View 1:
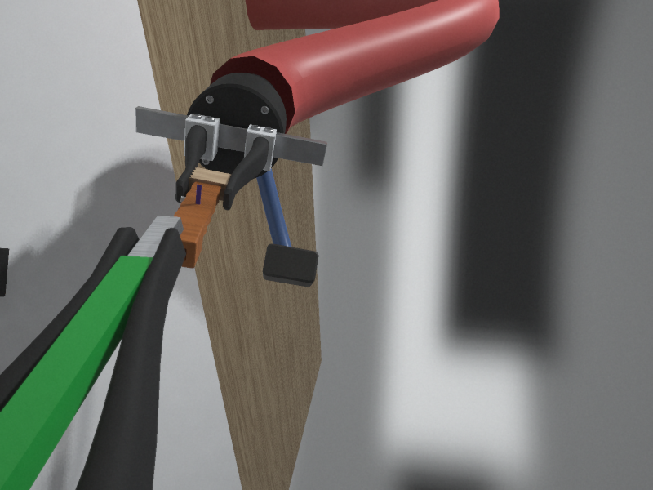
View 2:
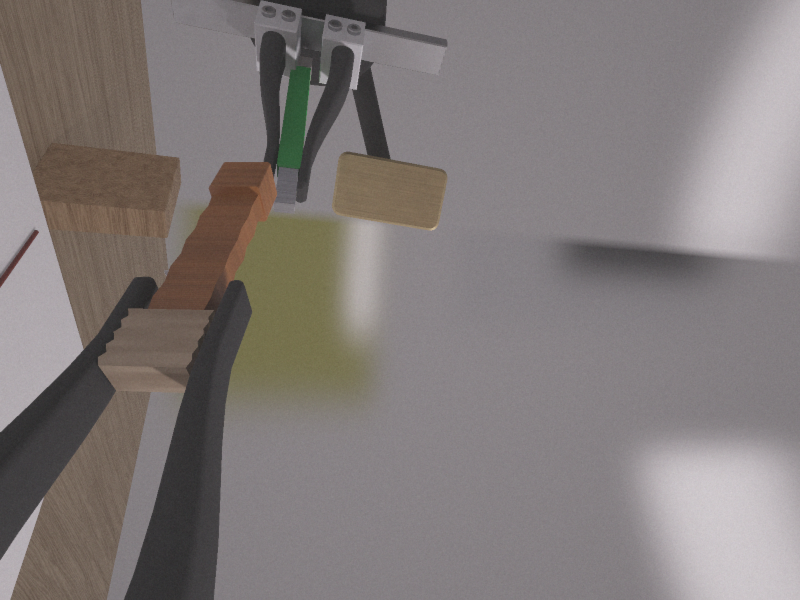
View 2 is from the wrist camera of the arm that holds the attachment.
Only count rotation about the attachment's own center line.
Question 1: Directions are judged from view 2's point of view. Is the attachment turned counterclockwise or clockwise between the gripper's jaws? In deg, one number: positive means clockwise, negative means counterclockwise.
-1

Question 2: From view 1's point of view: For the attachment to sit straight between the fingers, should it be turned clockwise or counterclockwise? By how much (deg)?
counterclockwise, 1°
